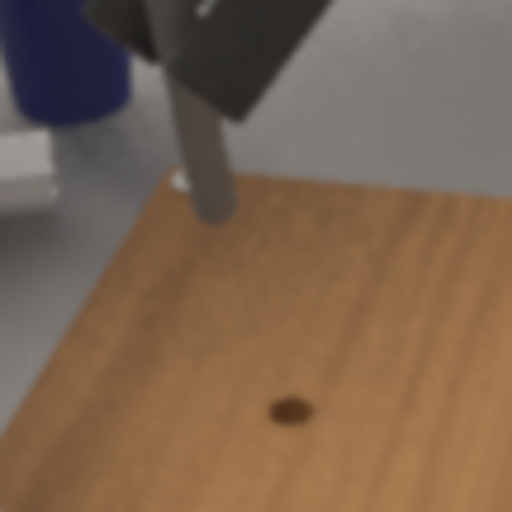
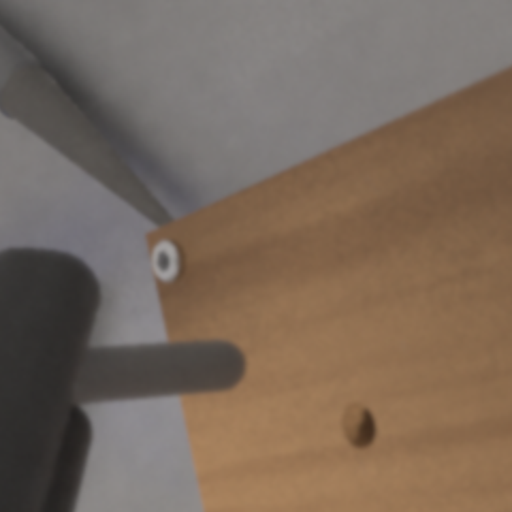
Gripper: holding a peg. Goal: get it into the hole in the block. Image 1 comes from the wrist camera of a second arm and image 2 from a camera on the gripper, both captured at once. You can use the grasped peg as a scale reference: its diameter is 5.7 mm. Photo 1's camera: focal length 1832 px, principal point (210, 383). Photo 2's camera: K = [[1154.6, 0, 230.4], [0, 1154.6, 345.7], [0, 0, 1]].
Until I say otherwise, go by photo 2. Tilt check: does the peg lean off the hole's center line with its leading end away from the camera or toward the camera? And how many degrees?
toward, 3.3°
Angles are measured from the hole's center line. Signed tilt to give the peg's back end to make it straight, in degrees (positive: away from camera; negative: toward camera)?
-3.3°
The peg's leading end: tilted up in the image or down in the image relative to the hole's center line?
down
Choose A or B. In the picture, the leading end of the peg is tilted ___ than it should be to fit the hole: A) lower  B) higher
A
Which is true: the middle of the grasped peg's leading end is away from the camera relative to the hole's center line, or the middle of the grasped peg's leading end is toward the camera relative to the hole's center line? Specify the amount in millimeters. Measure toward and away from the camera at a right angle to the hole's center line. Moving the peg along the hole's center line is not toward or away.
toward, 7 mm
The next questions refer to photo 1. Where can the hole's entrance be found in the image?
(290, 411)
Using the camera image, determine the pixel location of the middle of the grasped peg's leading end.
(218, 221)
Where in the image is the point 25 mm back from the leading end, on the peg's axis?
(181, 43)
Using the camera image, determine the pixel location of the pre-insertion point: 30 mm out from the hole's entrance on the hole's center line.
(277, 210)
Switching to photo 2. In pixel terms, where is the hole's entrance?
(358, 425)
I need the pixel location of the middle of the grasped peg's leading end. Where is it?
(240, 364)
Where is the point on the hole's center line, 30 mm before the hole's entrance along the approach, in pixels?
(171, 470)
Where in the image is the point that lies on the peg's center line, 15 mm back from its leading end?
(123, 372)
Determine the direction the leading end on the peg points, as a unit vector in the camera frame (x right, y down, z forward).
[0.81, -0.05, 0.59]
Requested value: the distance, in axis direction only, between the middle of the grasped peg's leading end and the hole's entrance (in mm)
23 mm
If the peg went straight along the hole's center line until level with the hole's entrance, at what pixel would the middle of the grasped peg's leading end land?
(381, 339)
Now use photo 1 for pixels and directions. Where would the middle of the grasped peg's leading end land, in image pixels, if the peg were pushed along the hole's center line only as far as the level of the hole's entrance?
(231, 369)
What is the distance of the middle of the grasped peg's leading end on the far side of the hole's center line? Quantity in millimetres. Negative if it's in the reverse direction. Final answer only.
10
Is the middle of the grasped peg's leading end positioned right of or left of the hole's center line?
left
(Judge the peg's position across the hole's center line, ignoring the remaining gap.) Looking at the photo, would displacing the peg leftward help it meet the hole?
No
